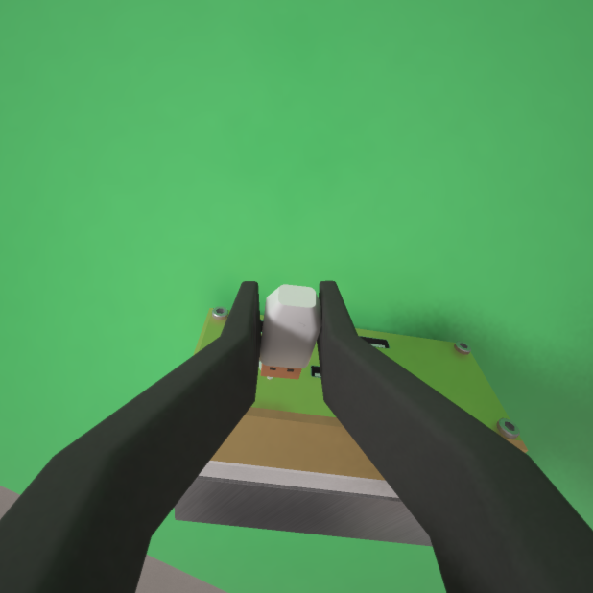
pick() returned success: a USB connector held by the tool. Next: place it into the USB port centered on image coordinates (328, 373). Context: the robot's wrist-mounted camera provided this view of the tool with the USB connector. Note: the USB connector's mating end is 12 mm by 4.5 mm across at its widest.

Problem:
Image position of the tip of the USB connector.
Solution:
(280, 371)
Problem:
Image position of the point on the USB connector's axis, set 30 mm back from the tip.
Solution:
(292, 315)
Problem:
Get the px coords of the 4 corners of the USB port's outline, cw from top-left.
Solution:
(311, 365), (343, 369), (345, 380), (311, 376)
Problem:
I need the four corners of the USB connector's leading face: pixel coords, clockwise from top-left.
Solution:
(261, 363), (298, 366), (298, 379), (260, 376)
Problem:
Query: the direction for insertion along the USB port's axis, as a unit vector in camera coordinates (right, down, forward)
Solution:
[-0.16, 0.82, 0.55]
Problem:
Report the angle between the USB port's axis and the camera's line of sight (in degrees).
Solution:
43.1°
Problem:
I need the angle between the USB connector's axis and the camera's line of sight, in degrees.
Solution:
27.5°
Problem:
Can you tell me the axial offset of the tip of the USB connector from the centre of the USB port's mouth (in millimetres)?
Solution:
11.1 mm
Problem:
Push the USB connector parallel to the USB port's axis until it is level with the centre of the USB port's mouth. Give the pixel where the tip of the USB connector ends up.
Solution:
(275, 393)
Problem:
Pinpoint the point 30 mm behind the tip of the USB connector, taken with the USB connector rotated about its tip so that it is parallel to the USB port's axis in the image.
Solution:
(296, 296)
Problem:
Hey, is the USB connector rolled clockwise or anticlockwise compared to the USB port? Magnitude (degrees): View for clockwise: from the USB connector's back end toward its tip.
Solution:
Anticlockwise, 1.3°
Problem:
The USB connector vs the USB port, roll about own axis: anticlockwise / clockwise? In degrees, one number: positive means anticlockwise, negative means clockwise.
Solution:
+1.3
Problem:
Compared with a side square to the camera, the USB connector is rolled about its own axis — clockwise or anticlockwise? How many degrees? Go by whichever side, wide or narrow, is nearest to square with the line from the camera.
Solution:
Anticlockwise, 8.8°
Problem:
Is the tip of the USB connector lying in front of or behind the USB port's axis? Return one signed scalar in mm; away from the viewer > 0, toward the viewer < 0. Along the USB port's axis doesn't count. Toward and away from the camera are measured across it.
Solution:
-15.9
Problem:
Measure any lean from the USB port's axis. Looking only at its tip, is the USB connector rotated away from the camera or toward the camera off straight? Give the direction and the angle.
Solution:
Away from the camera, 13.5°
